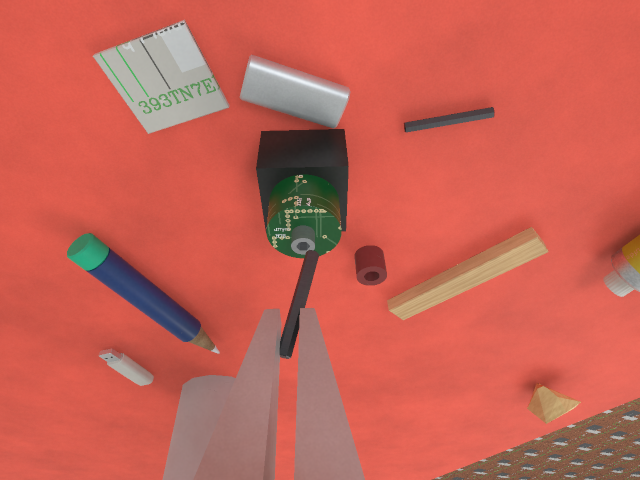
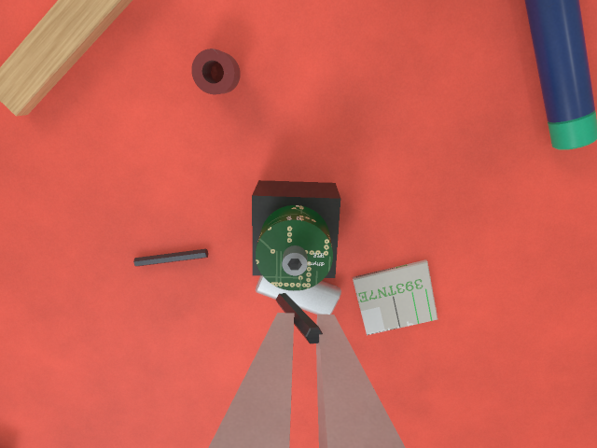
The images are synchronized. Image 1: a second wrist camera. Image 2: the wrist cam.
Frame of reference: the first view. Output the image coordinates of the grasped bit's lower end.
(312, 252)
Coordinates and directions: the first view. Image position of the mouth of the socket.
(303, 246)
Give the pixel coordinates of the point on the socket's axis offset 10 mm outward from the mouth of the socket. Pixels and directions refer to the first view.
(302, 264)
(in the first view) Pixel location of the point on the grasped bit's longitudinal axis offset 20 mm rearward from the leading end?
(299, 301)
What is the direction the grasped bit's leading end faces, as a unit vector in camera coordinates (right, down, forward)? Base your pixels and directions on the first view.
[0.24, -0.86, 0.45]
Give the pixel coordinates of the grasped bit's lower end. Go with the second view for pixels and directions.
(282, 299)
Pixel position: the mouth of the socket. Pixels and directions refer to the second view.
(294, 264)
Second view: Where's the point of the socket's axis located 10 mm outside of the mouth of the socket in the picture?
(294, 276)
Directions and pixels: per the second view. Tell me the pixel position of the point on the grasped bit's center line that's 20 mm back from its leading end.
(296, 314)
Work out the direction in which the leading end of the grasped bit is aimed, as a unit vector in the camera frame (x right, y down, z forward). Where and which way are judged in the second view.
[-0.26, -0.07, 0.96]
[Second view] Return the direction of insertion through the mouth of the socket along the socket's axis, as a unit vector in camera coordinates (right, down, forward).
[0.01, -0.33, 0.94]
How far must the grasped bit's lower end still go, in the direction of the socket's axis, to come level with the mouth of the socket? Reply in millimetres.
11.6 mm
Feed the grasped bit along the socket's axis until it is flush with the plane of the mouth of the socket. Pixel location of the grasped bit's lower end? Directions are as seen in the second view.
(283, 284)
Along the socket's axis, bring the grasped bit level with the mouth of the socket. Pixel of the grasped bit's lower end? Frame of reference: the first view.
(312, 230)
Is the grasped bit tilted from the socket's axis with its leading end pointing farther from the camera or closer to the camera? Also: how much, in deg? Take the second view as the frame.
16.6° farther
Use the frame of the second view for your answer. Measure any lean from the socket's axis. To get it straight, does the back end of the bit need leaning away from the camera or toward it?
Away from the camera
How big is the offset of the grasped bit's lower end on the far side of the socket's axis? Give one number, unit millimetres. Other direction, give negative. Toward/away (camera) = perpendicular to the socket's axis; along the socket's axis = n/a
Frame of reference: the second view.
9.0
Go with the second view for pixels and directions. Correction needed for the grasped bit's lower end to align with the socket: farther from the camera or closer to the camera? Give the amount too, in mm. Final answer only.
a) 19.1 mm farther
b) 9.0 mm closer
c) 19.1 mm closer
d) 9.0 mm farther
b
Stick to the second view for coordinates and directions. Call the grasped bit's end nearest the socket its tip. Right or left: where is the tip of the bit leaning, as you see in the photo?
left
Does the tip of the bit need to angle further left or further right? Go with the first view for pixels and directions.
Further left
